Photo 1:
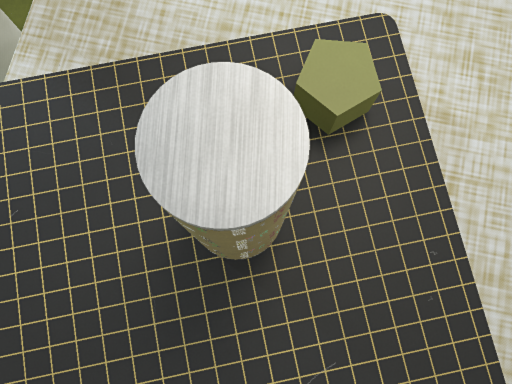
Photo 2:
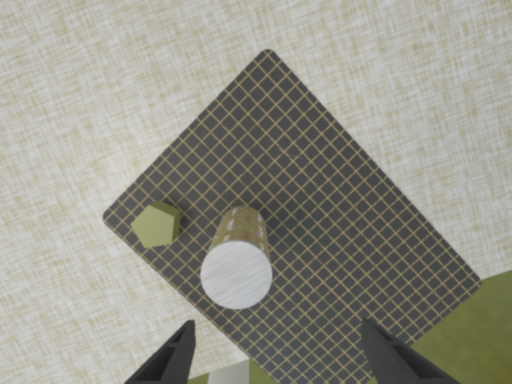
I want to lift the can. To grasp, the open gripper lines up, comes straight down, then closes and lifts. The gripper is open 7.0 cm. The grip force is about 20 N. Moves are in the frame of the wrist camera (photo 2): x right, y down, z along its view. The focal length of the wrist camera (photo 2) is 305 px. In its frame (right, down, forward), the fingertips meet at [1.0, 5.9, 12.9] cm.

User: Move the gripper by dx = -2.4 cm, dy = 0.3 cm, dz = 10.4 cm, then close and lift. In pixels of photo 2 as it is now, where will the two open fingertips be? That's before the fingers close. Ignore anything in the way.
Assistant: [191, 273] and [283, 272]

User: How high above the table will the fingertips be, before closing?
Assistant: 12.7 cm

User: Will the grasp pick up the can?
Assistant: Yes.

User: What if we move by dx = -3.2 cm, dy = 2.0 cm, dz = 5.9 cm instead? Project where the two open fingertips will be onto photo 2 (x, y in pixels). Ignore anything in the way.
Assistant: [162, 321] and [275, 320]

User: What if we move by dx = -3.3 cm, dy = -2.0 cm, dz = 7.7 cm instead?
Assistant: [169, 249] and [273, 249]
